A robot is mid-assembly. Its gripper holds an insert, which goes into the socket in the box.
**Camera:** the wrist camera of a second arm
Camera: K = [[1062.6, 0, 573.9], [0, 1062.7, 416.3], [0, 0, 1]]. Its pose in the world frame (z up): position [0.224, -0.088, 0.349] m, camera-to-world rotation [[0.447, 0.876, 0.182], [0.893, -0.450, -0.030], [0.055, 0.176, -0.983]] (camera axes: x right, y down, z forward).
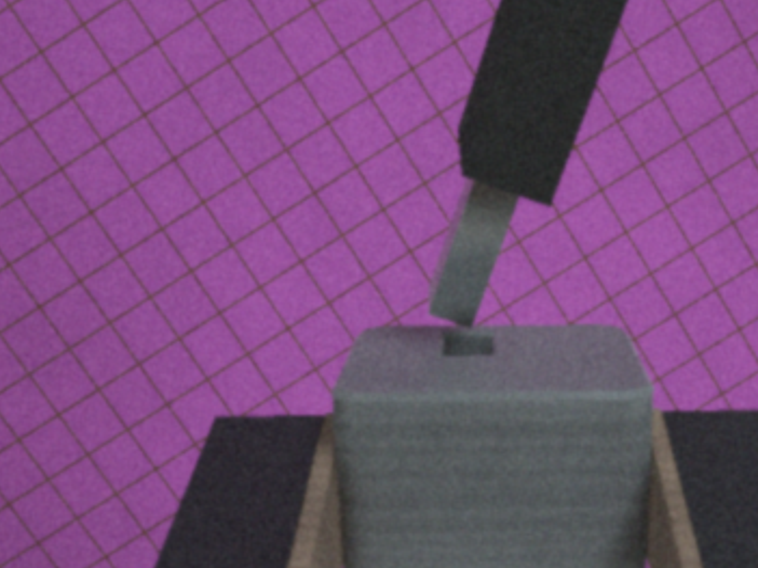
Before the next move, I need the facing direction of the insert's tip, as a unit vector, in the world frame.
[0.66, -0.72, -0.23]
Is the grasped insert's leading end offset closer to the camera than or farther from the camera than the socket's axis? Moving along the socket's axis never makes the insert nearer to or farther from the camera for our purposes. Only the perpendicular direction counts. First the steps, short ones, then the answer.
Tip at (449, 308), socket at (467, 343)
Gap along the axis ≈ 3.8 mm
Pushed straight in, it lands at (450, 336)
Its miss has a component of 7.1 px farther from the camera
Scale that way ≈ 1.99 px/mm
Offset = 7.1 / 1.99 = 3.6 mm
Answer: farther
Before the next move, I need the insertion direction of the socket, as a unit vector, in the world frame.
[0.88, -0.45, -0.16]
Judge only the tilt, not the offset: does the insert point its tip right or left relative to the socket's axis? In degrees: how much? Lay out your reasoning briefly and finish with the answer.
Tip at (449, 308)
30 mm back along its center line: (526, 88)
If it were straight, that would be at (442, 70)
The difference has a component of 82.8 px right
At about 8.17 px/mm, that's 82.8 / 8.17 = 10.1 mm
Its back end leans asin(10.1 / 30) = 20° that way, so its tip points left
Answer: left, 20°
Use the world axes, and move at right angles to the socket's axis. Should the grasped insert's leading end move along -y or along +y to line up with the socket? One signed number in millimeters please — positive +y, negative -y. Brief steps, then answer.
Move right ≈ 2.3 mm, along [0.44, 0.89, -0.05]
Move farther from the camera ≈ -3.6 mm, along [-0.17, 0.02, -0.99]
y: 2.3 × 0.89 + -3.6 × 0.02 = 2.0 mm
Answer: +2.0
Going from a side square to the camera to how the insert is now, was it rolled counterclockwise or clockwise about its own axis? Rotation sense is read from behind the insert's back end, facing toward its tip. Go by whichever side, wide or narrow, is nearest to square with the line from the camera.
counterclockwise
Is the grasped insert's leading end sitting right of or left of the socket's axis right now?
left
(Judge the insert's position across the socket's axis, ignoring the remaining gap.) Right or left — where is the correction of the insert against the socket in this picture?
Right
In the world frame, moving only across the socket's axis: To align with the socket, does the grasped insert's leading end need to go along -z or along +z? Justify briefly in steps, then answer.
Move right ≈ 2.3 mm, along [0.44, 0.89, -0.05]
Move farther from the camera ≈ -3.6 mm, along [-0.17, 0.02, -0.99]
z: 2.3 × -0.05 + -3.6 × -0.99 = 3.4 mm
Answer: +z
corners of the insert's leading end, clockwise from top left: (429, 289), (468, 302), (470, 328), (428, 314)
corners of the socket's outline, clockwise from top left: (444, 332), (492, 332), (492, 354), (440, 355)
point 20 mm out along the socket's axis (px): (464, 188)
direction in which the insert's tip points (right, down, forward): [-0.36, 0.86, 0.37]
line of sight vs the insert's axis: 72°
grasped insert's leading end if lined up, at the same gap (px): (467, 314)
